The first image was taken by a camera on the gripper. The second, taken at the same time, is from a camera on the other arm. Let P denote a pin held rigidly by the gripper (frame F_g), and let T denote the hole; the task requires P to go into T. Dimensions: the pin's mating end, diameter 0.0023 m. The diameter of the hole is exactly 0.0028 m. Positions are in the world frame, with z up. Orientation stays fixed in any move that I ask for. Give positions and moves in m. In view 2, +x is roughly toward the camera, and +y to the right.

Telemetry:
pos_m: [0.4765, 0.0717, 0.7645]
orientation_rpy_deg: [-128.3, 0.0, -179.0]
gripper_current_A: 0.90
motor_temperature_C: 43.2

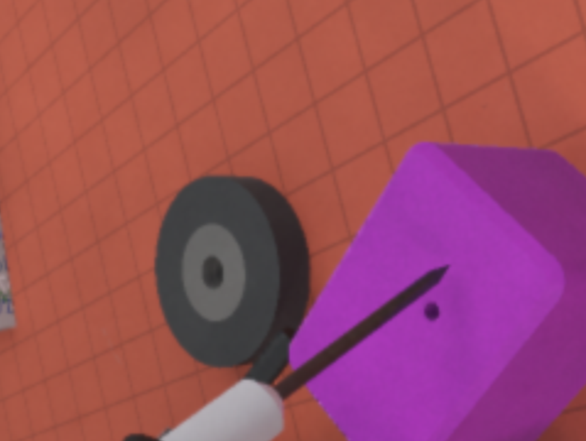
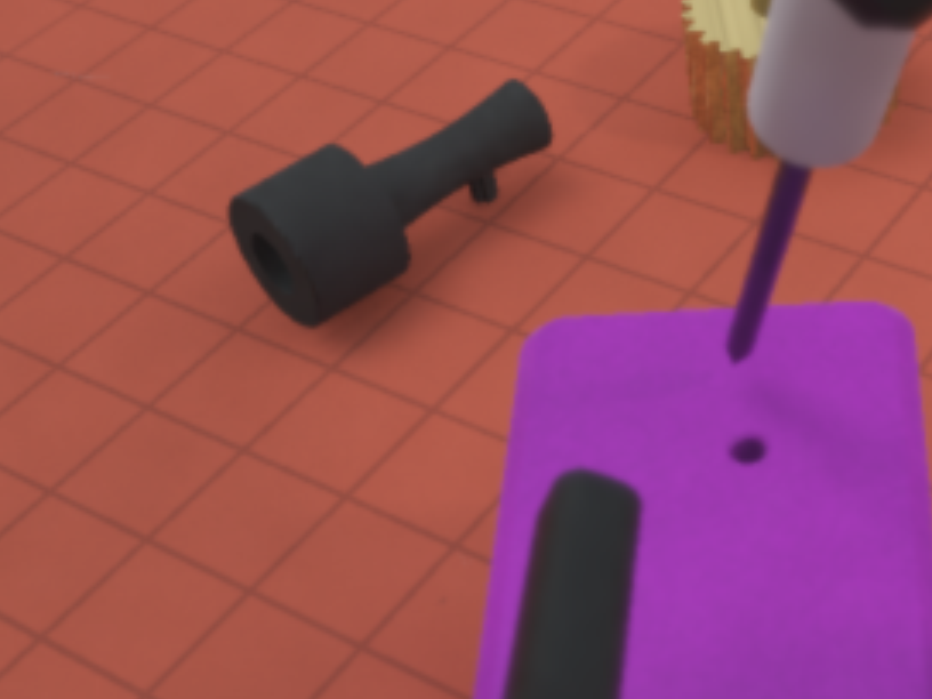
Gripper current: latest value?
0.90 A
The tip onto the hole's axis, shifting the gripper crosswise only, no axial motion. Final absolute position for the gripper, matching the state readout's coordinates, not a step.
[0.4845, 0.0727, 0.7645]
